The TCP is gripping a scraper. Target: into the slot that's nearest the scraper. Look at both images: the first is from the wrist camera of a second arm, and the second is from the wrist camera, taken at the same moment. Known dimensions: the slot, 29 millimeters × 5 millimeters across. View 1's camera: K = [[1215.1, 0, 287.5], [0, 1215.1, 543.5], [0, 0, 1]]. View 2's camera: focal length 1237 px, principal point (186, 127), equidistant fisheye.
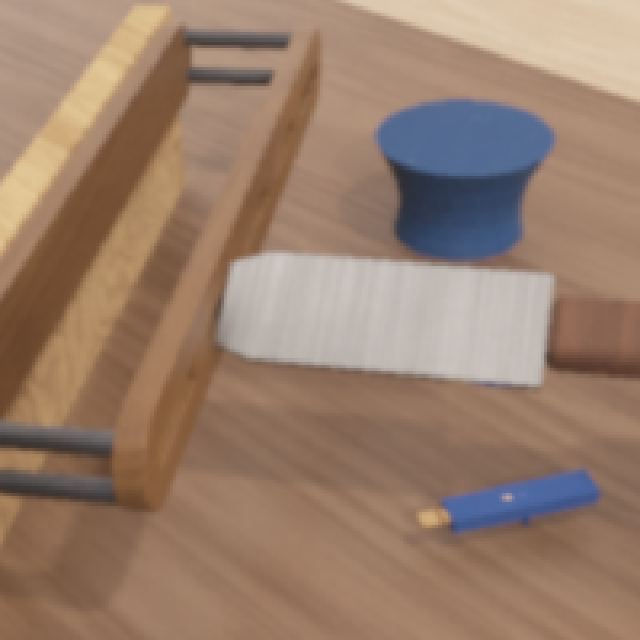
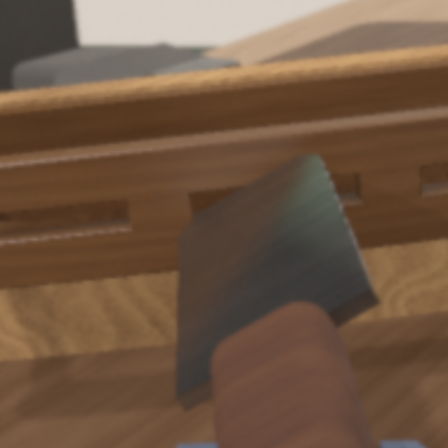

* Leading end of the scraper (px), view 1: (224, 303)
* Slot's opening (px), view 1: (221, 303)
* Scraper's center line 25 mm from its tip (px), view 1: (340, 313)
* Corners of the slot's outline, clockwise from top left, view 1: (234, 259), (235, 279), (207, 350), (205, 329)
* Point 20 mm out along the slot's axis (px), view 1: (312, 309)
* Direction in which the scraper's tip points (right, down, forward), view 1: [-0.98, -0.12, 0.17]
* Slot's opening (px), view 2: (276, 198)
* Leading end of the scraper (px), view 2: (249, 187)
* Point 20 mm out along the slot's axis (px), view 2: (290, 234)
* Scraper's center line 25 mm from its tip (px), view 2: (257, 234)
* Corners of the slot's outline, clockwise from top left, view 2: (190, 193), (360, 174), (362, 202), (193, 221)
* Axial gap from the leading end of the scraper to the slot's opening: 2 mm
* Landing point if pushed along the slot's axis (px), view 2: (248, 184)
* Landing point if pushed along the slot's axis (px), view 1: (216, 303)
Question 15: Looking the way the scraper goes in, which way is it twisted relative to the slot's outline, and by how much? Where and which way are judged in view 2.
Counterclockwise, 26°
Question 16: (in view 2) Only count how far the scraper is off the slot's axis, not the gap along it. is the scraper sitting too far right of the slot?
no
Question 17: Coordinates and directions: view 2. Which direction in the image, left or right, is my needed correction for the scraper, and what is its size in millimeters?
Right, 4 mm
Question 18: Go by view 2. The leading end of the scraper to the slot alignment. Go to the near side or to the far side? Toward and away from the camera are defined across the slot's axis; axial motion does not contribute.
Far side
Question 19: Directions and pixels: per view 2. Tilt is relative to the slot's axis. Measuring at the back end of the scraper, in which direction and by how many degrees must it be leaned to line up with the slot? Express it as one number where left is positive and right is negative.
-2°
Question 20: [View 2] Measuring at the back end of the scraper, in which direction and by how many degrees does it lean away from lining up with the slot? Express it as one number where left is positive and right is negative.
+2°
